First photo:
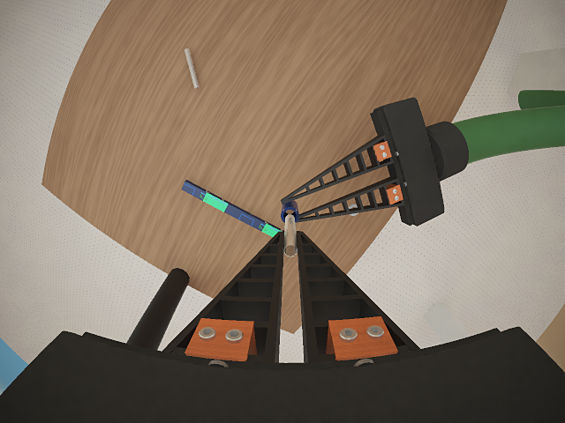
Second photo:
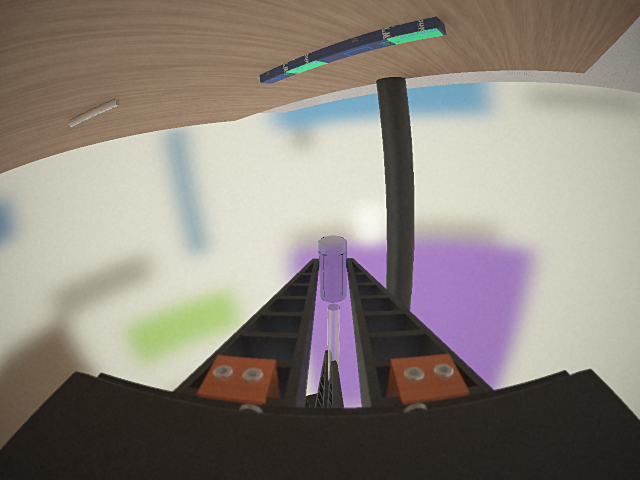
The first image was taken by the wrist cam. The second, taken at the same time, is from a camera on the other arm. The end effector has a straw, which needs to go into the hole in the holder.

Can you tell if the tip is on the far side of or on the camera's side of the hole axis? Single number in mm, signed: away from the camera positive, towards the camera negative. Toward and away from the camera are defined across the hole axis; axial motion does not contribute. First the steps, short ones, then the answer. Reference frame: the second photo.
The second photo: tip at [333, 307], hole at [333, 295]
The first photo: tip at [290, 219], hole at [289, 215]
Let g be the gap along the axis, d the offset away from the second photo's camera, and s the offset to the right in the second photo
s ≈ 0.3 mm
In the second photo it looks 7.7 mm out along the axis: 0.85 g - 0.53 d = 7.7
In the first photo it looks 0.0 mm across the axis (right is positive): -0.94 d + 0.34 s = 0.0
Solving: g = 9.1 mm, d = 0.1 mm
Answer: 0.1
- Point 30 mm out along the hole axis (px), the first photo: [290, 225]
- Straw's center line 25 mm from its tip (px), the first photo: [290, 227]
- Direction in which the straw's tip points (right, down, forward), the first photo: [0.02, -0.24, 0.97]
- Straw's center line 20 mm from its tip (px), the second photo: [333, 330]
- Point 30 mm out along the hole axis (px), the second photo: [333, 331]
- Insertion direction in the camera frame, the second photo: [-0.03, -0.93, -0.36]
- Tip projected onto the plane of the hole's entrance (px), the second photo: [333, 295]
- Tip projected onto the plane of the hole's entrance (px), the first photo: [289, 216]
